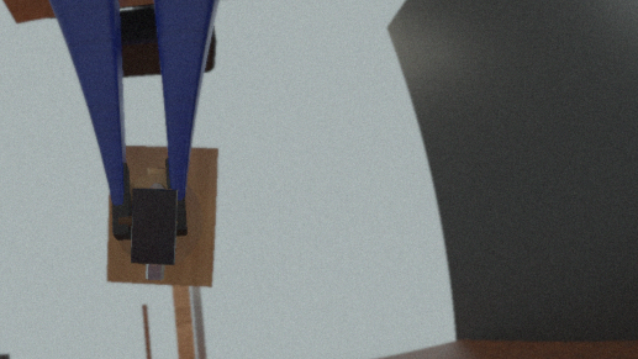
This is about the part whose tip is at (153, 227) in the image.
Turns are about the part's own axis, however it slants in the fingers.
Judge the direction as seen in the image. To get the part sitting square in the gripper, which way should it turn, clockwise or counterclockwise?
counterclockwise
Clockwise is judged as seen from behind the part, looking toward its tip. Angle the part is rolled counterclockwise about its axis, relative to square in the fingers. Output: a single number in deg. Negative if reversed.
6.5
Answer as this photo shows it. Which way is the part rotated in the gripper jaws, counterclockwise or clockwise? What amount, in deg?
clockwise, 6.5°
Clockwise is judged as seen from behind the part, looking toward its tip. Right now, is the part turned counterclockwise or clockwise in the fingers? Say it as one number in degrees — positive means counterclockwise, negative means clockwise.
6.5
